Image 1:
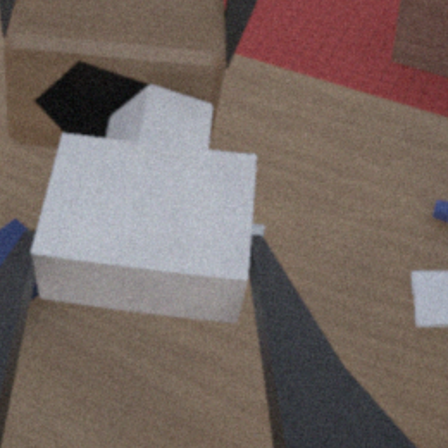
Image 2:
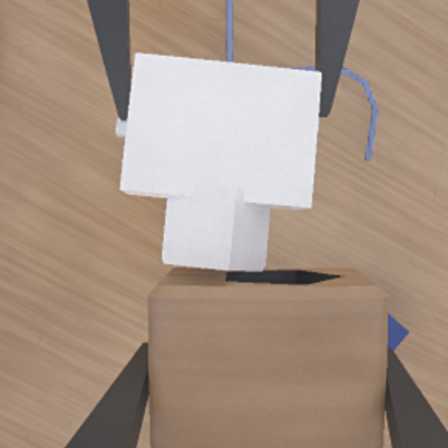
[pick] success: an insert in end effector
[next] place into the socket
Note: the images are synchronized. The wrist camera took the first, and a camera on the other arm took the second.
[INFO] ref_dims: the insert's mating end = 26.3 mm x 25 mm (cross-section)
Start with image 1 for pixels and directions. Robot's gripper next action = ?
Tilt the insert's tail end 5 deg right and 4 deg to the near side, pivoting on its leading end. Twist it 4 deg clockwise, as seen from its tail end. Shift the insert 17 mm left. Then slide it straight in.
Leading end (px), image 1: (166, 119)
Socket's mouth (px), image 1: (97, 107)
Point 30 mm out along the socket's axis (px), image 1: (85, 201)
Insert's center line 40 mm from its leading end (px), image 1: (143, 257)
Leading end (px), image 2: (208, 266)
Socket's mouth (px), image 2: (279, 276)
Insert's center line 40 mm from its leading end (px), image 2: (223, 104)
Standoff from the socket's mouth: 2 mm
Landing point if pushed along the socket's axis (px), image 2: (208, 276)
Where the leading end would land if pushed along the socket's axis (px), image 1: (166, 112)

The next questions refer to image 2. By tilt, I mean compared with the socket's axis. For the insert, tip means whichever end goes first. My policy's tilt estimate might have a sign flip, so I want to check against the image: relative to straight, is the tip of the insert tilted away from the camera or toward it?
The tip is tilted toward the camera.
